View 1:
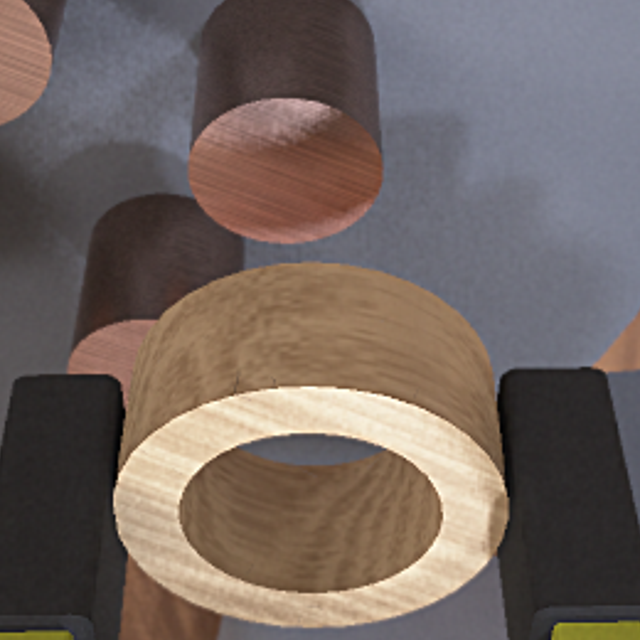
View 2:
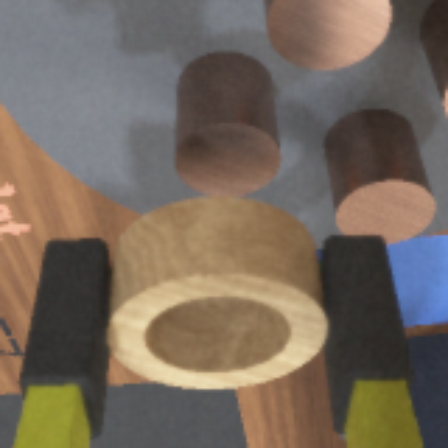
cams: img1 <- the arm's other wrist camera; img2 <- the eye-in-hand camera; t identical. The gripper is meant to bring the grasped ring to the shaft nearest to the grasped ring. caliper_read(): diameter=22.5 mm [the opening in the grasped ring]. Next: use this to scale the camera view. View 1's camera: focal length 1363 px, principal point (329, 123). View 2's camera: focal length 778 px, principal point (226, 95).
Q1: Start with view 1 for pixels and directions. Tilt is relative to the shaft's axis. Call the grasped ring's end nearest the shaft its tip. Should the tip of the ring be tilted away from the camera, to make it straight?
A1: No

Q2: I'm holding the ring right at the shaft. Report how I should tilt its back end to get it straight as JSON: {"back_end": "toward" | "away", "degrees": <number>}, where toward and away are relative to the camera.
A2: {"back_end": "away", "degrees": 2}

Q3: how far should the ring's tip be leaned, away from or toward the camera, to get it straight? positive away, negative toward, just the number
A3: -2°

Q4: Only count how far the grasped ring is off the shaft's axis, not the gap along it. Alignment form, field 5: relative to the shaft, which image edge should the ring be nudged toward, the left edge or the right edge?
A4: Left edge

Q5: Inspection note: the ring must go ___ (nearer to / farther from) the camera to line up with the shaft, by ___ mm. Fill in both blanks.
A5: Nearer to, 3.6 mm
